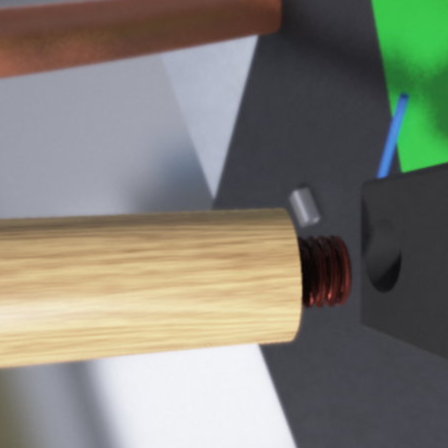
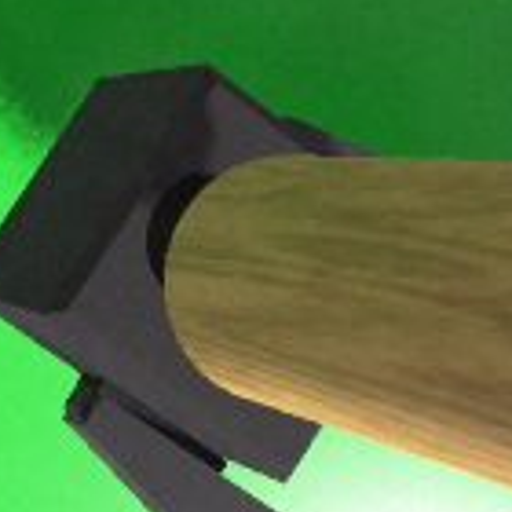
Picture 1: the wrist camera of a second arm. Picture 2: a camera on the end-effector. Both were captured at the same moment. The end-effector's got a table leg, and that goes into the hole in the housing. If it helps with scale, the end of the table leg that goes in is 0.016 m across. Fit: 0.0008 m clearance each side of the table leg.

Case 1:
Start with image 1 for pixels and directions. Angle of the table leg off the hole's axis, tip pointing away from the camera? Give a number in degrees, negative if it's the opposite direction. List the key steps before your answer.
If it were straight, the table leg would be seen about 67° from end-on
It's seen about 70° from end-on
Its rear end leans 70 - 67 = 3° further from the camera, so its tip points nearer to the camera
Final answer: -3
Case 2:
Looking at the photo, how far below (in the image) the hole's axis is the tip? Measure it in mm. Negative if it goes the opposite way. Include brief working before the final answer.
Tip at [339, 270], hole at [381, 255]
Gap along the axis ≈ 11.4 mm
Pushed straight in, it lands at [385, 268]
Its miss has a component of 13.7 px toward the bottom of the picture
Scale that way ≈ 4.35 px/mm
Offset = 13.7 / 4.35 = 3.1 mm
Final answer: 3.1
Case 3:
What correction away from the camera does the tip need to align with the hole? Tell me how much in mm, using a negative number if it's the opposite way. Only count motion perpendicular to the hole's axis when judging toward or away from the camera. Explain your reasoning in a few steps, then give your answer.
Image 1: tip at [339, 270], hole at [381, 255]
Image 2: tip at [243, 272], hole at [210, 240]
Let g be the gap along the axis, d the offset away from image 1's camera, and s the offset downward in image 1
s ≈ 3.2 mm
In image 1 it looks 9.3 mm out along the axis: 0.88 g + 0.48 d - 0.01 s = 9.3
In image 2 it looks 4.4 mm out along the axis: 0.39 g - 0.84 d - 0.37 s = 4.4
Solving: g = 11.4 mm, d = -1.4 mm
Final answer: 1.4
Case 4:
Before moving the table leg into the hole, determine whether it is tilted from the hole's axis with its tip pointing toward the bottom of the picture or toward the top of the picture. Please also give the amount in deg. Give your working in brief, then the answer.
Tip at [339, 270]
50 mm back along its center line: [92, 286]
If it were straight, that would be at [89, 279]
The difference has a component of 7.6 px toward the bottom of the picture
At about 5.36 px/mm, that's 7.6 / 5.36 = 1.4 mm
Its rear end leans asin(1.4 / 50) = 2° that way, so its tip points toward the top of the picture
Final answer: up, 2°
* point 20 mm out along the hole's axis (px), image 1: [299, 257]
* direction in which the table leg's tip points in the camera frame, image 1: [0.96, -0.05, 0.28]
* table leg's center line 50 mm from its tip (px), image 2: [432, 306]
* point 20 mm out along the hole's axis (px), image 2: [278, 248]
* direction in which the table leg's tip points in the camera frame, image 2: [-0.21, -0.08, 0.98]
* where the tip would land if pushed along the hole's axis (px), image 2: [207, 267]
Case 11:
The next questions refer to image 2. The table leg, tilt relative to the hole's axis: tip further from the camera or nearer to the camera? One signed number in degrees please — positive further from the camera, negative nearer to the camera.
4
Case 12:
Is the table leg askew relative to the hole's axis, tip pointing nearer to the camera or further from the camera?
further
